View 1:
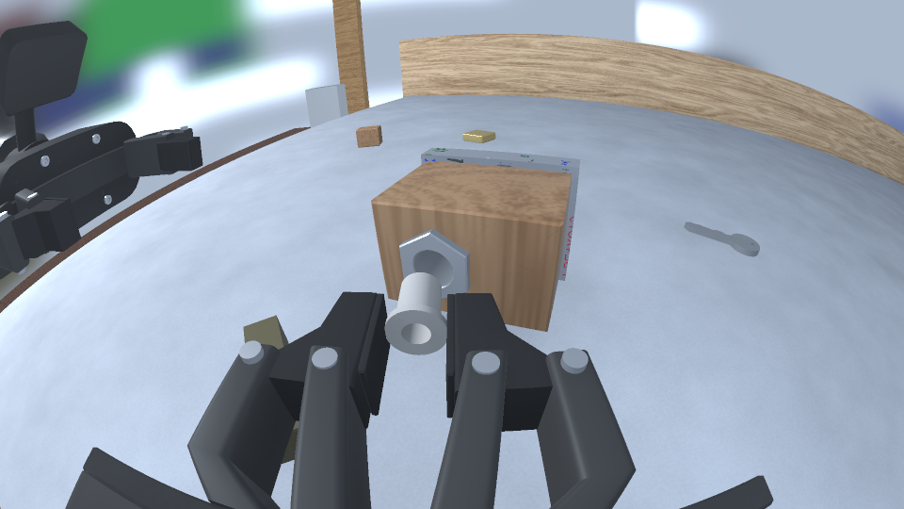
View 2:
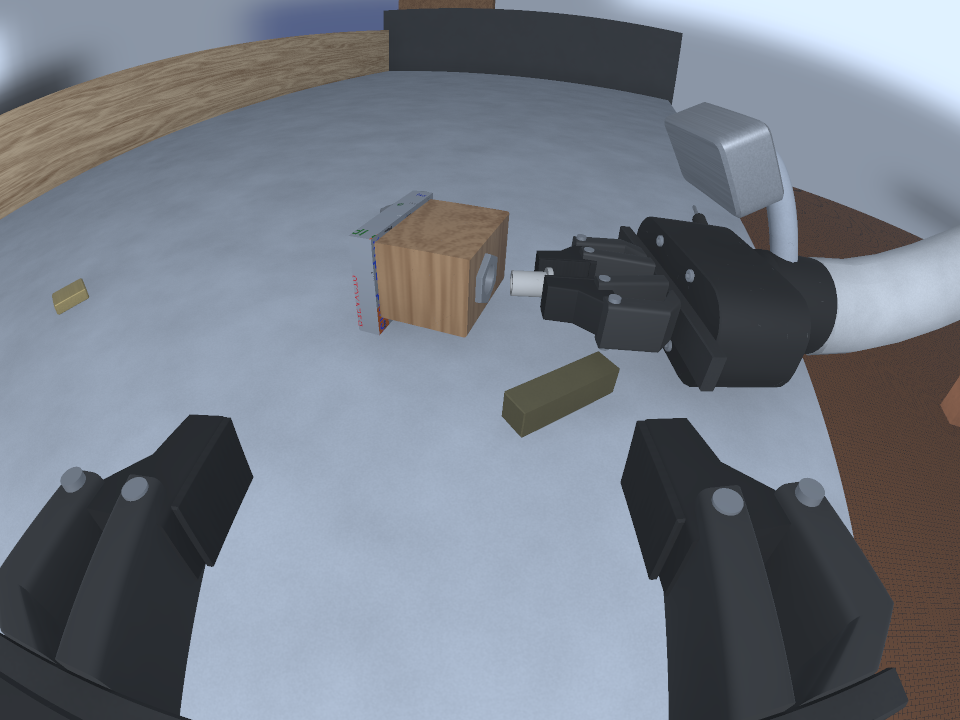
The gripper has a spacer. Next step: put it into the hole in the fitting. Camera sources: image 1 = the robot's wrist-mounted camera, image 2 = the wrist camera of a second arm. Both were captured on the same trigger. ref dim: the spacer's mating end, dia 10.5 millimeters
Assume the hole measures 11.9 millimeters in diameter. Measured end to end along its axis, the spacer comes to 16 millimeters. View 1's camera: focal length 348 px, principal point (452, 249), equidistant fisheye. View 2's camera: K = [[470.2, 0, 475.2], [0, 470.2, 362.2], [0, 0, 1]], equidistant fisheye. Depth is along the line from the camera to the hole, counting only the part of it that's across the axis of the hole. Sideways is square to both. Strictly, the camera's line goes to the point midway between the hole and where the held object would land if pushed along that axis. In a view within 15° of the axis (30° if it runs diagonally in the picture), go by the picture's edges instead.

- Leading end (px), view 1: (421, 289)
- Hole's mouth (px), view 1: (432, 269)
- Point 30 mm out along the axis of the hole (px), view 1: (377, 344)
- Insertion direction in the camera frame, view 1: [0.35, -0.50, 0.79]
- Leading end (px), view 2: (511, 283)
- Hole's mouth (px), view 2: (489, 279)
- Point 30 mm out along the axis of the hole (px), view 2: (561, 295)
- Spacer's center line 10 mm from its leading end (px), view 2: (535, 284)
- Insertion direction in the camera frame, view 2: [-0.94, -0.25, 0.24]
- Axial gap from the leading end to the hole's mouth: 9.0 mm
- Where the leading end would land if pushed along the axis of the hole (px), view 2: (490, 278)
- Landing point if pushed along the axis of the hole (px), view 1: (435, 270)
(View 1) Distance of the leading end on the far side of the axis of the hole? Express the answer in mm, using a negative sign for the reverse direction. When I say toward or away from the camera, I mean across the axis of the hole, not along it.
-0.5
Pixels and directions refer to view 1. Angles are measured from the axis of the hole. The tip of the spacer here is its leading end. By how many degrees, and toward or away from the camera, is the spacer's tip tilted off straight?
11 degrees, away from the camera.
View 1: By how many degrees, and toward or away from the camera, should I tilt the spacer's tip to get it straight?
11 degrees, toward the camera.
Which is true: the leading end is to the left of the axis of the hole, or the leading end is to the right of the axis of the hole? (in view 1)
Right
